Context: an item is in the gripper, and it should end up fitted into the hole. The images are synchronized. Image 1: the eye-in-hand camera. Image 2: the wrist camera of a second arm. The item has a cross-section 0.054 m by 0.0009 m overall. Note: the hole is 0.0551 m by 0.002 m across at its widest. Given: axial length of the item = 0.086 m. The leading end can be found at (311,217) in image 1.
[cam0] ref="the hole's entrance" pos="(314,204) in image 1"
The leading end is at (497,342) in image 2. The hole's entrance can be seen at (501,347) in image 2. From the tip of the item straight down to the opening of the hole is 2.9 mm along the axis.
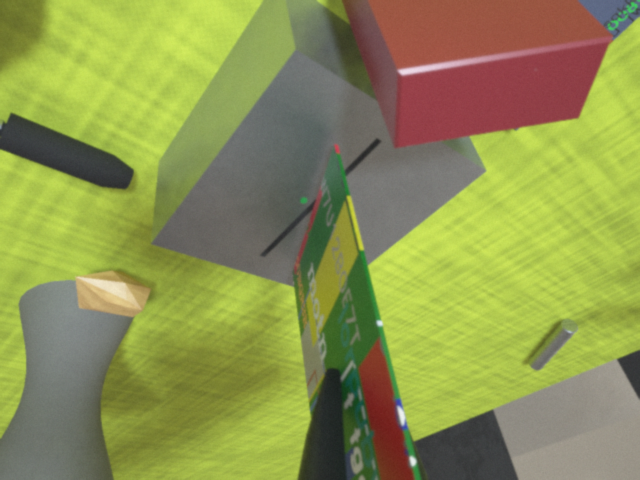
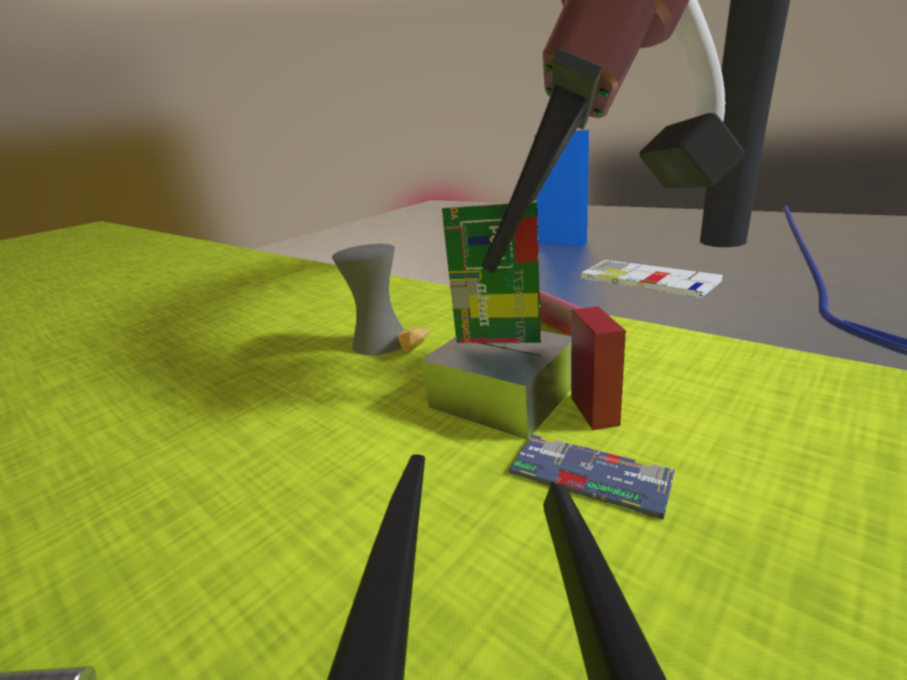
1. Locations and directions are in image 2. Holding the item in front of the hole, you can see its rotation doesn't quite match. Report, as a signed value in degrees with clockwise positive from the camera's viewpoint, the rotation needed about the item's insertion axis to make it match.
+24 degrees
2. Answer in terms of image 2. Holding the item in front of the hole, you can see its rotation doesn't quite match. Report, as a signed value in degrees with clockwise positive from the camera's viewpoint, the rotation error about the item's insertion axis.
-24 degrees
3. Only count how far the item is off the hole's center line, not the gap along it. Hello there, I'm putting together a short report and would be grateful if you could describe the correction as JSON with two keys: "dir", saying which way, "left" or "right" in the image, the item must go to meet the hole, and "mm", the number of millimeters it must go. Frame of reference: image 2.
{"dir": "right", "mm": 2}
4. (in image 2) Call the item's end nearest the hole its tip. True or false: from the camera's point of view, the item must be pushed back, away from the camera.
False
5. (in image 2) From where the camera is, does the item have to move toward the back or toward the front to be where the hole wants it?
front
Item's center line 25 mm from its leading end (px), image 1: (324,290)
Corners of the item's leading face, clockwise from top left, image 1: (332,148), (336,148), (295,269), (293,269)
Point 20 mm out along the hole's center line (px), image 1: (324,260)
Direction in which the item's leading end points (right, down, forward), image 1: [-0.14, -0.77, 0.62]
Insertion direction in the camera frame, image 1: [-0.14, -0.77, 0.62]
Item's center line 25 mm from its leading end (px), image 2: (495,306)
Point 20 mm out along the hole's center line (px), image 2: (499,318)
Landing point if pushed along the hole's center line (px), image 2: (498,347)
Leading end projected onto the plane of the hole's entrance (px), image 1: (310,209)
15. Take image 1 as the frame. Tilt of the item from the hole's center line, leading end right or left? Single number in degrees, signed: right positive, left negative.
0
